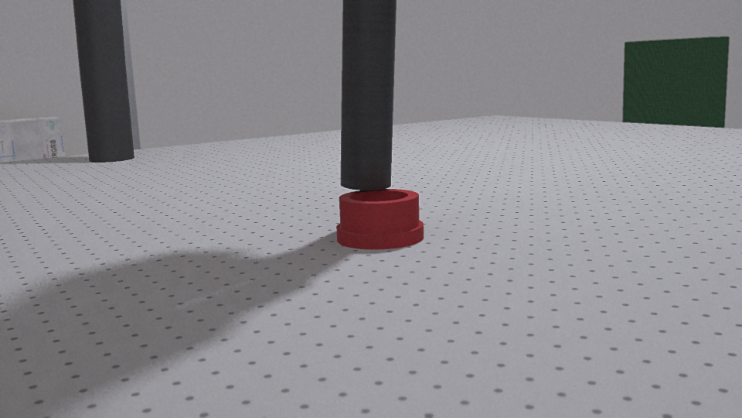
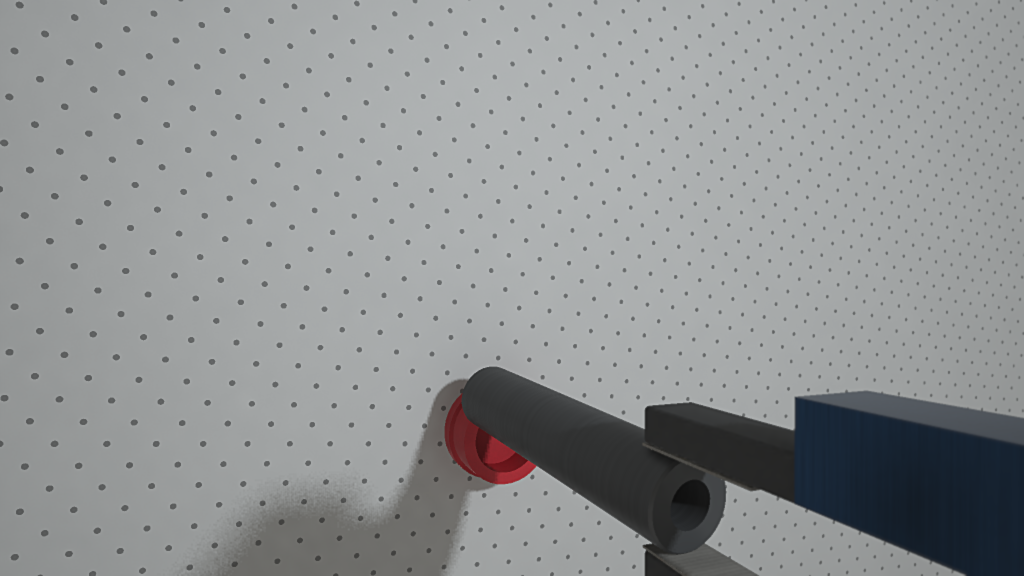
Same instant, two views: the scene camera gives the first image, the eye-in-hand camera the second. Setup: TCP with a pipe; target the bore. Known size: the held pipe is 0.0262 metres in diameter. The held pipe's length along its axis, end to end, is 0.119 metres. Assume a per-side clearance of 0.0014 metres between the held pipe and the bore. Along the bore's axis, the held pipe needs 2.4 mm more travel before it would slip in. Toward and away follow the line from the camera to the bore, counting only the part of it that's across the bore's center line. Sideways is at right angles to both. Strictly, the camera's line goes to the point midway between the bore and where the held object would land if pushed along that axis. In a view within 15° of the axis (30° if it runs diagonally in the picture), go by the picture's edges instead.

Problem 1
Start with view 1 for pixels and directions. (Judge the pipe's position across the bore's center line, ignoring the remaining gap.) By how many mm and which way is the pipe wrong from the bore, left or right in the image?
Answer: 6.4 mm left

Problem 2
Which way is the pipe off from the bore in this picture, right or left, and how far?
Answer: Left, 6.4 mm

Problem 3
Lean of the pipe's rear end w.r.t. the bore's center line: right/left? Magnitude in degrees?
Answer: 4° right

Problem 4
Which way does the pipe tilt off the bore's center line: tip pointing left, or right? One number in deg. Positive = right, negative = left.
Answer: -4

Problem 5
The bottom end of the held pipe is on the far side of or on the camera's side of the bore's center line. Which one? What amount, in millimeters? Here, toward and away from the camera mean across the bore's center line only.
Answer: 20.3 mm to the far side

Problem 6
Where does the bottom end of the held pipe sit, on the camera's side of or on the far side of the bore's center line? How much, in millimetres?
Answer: 20.3 mm to the far side

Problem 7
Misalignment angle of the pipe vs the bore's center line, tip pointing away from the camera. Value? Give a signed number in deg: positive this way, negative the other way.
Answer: 3

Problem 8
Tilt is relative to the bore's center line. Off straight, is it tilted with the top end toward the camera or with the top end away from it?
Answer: Top toward
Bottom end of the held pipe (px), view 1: (365, 184)
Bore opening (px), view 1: (378, 195)
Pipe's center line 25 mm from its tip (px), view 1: (366, 136)
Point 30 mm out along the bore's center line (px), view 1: (376, 134)
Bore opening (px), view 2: (507, 439)
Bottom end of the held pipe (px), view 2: (490, 397)
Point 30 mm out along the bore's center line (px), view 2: (537, 458)
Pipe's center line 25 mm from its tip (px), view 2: (518, 412)
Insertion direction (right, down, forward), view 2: [-0.40, -0.03, 0.92]
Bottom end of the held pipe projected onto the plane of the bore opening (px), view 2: (488, 396)
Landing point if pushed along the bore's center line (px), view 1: (365, 189)

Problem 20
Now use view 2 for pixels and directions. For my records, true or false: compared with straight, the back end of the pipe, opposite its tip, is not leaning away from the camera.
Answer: False

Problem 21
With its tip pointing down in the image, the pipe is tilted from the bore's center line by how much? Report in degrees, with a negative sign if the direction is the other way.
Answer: 0
